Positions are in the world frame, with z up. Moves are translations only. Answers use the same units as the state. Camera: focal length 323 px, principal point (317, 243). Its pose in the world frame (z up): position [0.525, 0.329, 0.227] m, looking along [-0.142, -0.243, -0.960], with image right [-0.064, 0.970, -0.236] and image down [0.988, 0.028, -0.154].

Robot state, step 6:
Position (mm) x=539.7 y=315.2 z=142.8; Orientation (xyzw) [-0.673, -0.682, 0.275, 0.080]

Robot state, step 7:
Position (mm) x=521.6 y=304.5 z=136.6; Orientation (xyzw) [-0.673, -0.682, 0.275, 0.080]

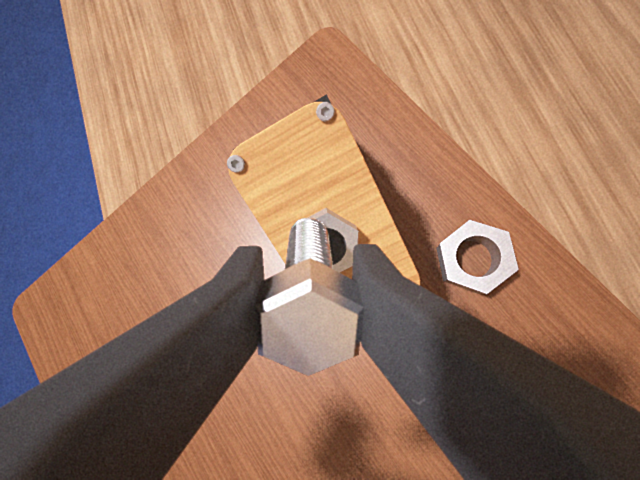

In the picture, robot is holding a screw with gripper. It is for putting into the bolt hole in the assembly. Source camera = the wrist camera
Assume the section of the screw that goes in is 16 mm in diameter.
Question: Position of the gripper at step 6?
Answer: x=539.7 y=315.2 z=142.8
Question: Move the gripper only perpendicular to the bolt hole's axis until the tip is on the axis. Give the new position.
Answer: x=526.0 y=310.8 z=132.1
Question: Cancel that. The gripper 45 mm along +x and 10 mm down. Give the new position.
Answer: x=566.6 y=304.5 z=126.6
